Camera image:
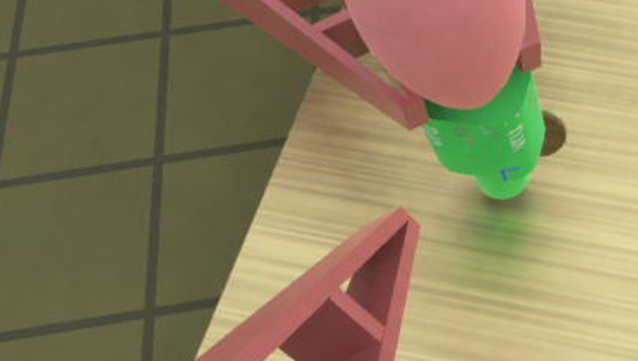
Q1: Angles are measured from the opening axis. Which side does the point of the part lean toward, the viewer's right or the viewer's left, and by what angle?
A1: The viewer's right, 5.3°
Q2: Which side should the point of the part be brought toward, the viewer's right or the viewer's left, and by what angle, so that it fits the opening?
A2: The viewer's left, 5.3°
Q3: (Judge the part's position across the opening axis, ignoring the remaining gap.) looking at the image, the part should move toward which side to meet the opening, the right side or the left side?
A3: the right side
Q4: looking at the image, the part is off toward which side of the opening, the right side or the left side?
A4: the left side
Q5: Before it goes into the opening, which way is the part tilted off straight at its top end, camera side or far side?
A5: Camera side
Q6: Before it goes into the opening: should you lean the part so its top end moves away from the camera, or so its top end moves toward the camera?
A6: away
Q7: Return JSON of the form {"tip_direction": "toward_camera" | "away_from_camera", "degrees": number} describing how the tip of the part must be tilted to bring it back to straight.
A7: {"tip_direction": "toward_camera", "degrees": 2.6}
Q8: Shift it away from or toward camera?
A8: Away
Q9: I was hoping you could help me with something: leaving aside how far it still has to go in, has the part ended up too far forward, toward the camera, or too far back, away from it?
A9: forward
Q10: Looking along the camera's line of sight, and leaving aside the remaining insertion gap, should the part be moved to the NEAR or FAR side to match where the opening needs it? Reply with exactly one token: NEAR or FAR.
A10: FAR
